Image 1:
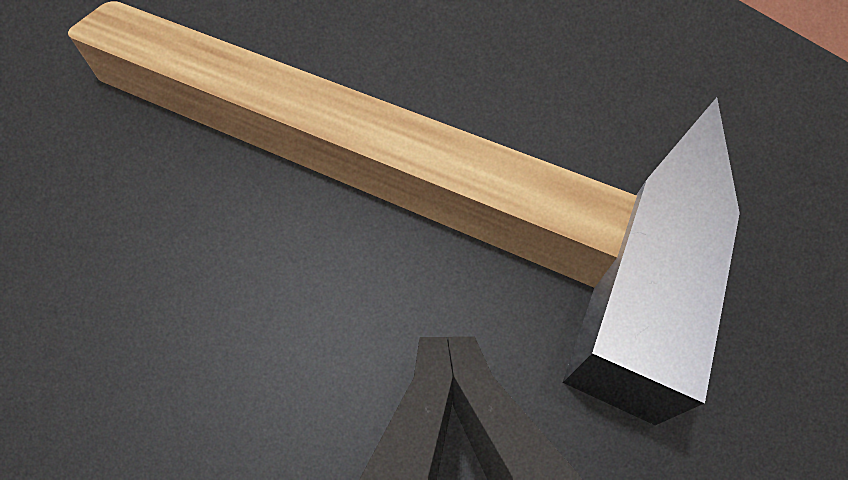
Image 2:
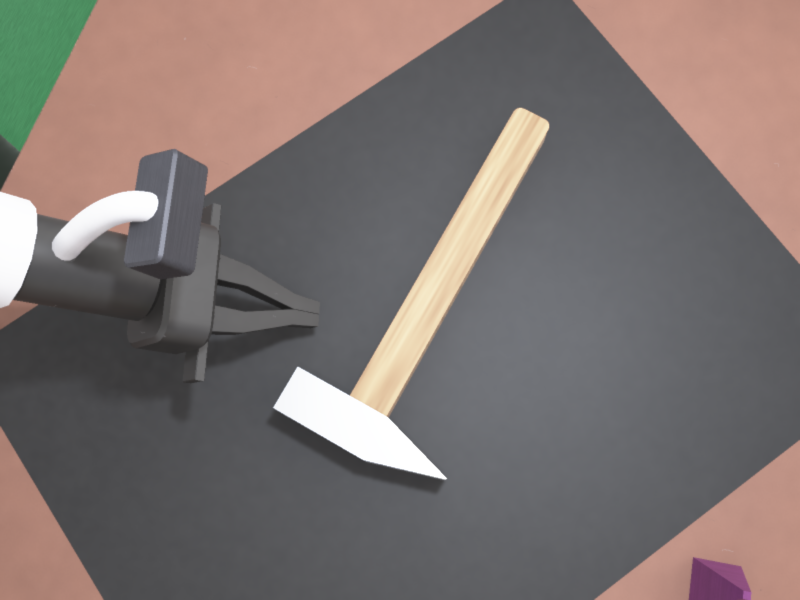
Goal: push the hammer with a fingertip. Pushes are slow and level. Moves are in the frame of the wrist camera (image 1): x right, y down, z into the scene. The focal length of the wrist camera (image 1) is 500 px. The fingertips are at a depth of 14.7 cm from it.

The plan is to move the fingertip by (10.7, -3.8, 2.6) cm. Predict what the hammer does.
It slides, and turns counterclockwise by about 65° (seen from above).

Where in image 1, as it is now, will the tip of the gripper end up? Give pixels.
(752, 223)

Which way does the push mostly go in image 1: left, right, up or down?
right

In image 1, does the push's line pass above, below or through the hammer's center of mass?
Below it

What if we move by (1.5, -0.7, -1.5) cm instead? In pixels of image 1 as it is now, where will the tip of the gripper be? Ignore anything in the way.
(505, 335)

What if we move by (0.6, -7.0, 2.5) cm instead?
(459, 130)
